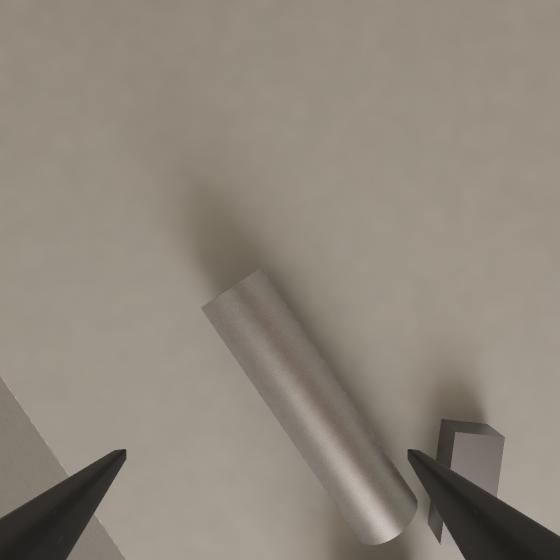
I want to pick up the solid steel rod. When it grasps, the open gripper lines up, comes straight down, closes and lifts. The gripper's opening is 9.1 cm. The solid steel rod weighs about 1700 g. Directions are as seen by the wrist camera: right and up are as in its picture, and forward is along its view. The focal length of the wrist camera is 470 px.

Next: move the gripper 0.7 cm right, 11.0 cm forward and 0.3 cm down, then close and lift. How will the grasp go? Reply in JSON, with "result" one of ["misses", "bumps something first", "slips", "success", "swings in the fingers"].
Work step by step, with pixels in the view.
Open fingertips: (204, 385) and (367, 386)
Their height above the table: 3.0 cm
Way in: clear.
The fingers overlap it by 1.2 cm from their tips.
They meet a corner or a slope.
That's too steep for friction to hold.
Answer: {"result": "slips"}

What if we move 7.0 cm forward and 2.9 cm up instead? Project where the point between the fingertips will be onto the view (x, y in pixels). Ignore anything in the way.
(271, 338)

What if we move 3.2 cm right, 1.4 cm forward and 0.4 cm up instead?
(359, 428)

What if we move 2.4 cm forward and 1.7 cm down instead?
(269, 476)
